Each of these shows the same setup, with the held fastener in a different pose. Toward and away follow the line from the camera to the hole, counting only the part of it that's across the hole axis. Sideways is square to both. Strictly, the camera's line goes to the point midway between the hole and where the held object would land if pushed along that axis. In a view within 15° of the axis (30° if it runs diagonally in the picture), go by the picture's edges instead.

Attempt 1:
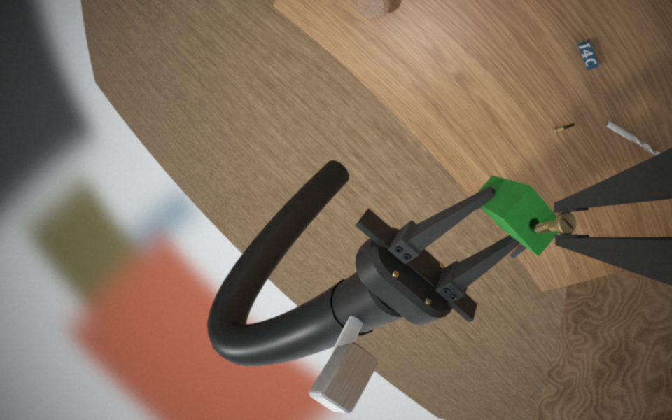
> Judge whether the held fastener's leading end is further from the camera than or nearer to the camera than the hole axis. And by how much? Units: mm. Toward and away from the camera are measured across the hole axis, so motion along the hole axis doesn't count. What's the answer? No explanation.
Further, 2.1 mm
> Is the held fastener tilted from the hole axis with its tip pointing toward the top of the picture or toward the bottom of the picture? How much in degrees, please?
Down, 14°
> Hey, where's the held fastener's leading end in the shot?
(538, 228)
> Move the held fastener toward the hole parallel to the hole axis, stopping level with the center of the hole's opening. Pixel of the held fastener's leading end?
(537, 227)

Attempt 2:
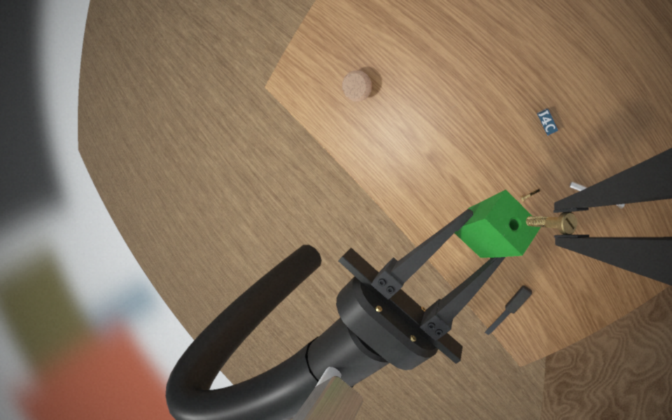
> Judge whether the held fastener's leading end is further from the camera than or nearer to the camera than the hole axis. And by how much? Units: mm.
Nearer, 0.5 mm
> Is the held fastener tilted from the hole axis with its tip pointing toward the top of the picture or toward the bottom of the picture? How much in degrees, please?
Up, 9°
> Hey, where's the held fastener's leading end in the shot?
(529, 221)
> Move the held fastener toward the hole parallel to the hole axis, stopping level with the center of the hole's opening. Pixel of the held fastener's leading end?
(514, 225)

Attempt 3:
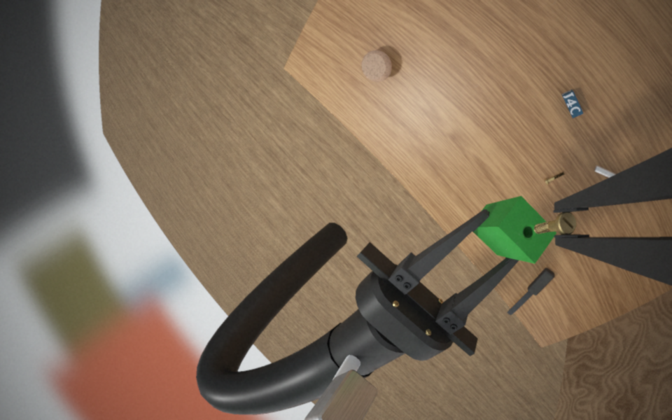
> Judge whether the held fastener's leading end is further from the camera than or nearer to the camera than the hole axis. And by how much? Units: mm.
Nearer, 0.6 mm
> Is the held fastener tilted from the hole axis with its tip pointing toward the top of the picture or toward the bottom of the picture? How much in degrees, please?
Down, 4°
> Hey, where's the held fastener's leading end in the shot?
(538, 228)
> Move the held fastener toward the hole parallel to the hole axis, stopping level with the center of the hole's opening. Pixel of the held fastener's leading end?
(528, 229)

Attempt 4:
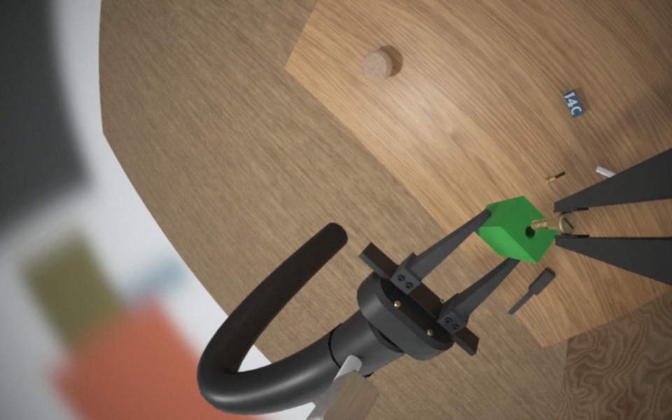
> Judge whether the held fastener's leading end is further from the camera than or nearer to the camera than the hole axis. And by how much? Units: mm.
Nearer, 3.6 mm
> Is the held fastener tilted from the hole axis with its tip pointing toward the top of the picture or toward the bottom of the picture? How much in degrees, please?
0°
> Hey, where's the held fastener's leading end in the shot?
(534, 224)
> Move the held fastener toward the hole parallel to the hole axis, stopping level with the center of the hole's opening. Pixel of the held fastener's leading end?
(525, 225)

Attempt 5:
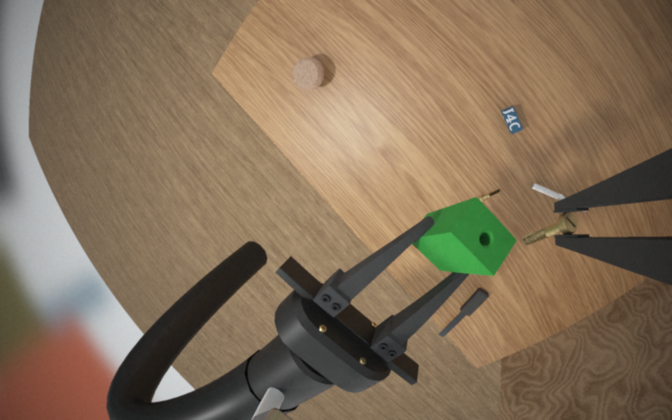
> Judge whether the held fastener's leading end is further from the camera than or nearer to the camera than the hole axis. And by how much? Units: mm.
Further, 24.3 mm
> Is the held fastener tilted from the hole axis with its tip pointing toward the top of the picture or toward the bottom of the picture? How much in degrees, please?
Down, 10°
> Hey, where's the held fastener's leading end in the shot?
(526, 240)
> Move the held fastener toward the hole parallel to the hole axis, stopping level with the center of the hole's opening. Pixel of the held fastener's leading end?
(525, 240)

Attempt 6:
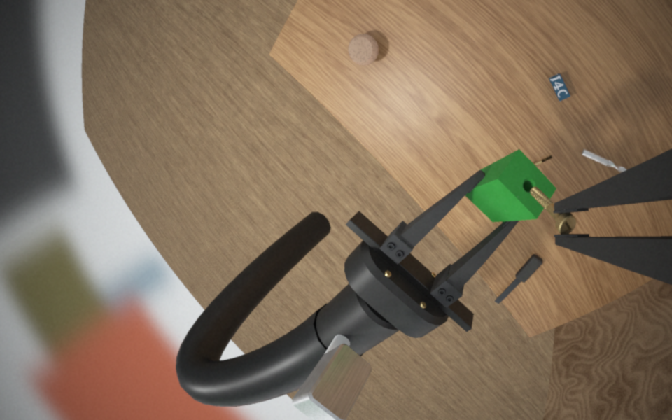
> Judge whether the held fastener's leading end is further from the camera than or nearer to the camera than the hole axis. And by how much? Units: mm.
Nearer, 3.3 mm
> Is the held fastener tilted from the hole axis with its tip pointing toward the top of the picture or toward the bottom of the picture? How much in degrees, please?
Up, 33°
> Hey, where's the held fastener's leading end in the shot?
(534, 190)
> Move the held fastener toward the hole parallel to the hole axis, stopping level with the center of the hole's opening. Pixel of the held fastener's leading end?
(525, 192)
